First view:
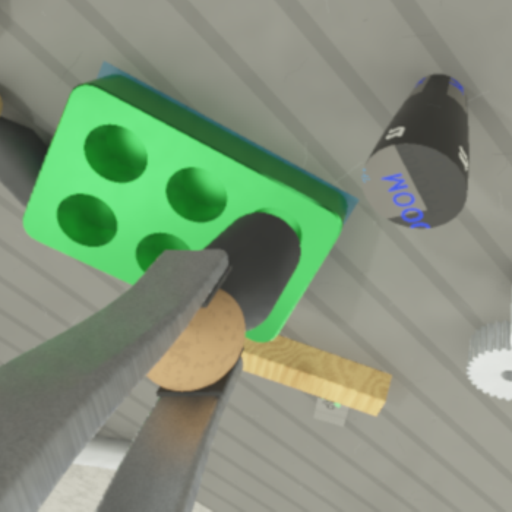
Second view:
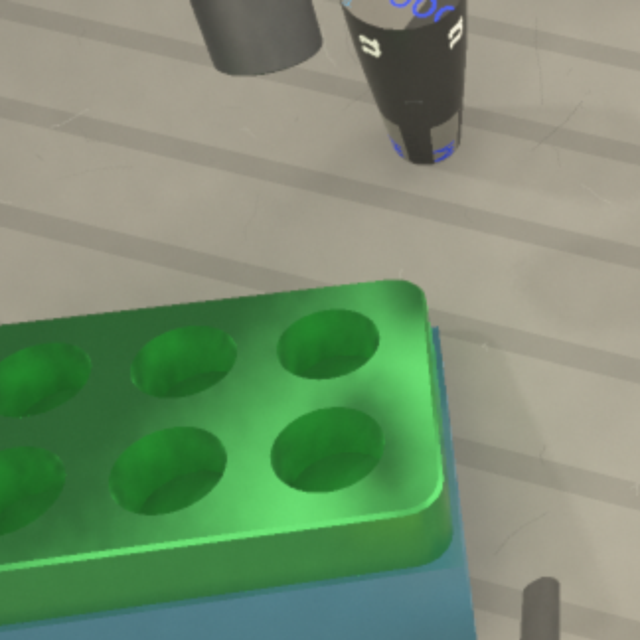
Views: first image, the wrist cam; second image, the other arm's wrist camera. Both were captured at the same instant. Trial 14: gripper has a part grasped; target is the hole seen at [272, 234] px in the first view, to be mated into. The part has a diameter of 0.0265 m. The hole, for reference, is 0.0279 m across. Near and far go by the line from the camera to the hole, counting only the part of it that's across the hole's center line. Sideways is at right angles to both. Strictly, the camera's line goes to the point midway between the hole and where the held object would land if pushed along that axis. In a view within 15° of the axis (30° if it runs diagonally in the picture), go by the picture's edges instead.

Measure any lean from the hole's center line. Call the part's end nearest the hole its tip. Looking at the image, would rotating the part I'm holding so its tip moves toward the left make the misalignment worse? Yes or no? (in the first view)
No
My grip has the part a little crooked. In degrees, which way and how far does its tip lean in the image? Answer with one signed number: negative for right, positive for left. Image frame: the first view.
-4°
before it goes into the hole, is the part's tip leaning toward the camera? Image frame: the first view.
no
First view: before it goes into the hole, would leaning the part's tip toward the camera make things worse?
no
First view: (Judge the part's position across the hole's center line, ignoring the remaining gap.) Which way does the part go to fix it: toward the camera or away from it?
Away from the camera, 32 mm.
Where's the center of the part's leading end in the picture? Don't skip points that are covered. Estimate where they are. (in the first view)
[262, 249]
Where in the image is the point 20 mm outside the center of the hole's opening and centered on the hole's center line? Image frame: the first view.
[260, 255]
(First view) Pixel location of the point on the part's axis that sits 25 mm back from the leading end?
[235, 281]
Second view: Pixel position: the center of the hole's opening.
[328, 343]
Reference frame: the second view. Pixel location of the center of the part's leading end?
[269, 53]
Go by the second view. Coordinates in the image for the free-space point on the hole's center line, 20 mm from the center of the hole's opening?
[311, 284]
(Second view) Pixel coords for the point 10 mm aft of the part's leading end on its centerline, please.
[254, 9]
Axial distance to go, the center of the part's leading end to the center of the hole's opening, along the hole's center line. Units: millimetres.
64 mm
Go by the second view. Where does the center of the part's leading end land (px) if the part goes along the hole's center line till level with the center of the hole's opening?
[327, 268]
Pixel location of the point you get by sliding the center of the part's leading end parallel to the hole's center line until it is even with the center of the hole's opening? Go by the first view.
[302, 179]
